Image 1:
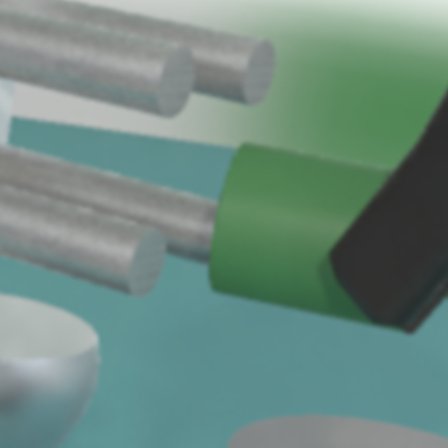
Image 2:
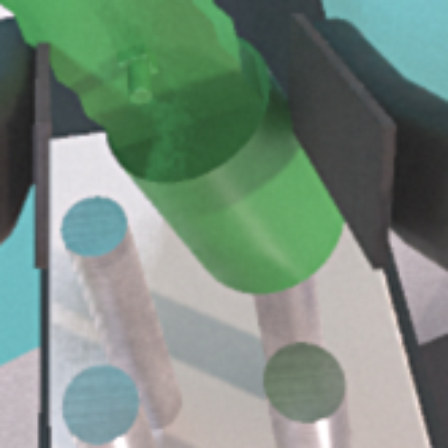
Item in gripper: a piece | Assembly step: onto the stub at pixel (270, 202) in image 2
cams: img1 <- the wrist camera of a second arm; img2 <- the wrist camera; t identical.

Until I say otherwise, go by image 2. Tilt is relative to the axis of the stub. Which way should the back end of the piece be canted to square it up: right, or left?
It should be canted right.
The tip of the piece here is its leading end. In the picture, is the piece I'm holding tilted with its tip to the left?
No
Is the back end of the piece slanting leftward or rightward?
It slants leftward.
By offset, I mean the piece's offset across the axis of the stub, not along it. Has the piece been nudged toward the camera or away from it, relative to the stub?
Toward it
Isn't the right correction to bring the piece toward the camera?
No
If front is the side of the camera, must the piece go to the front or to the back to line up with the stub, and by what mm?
To the back, 8.1 mm.
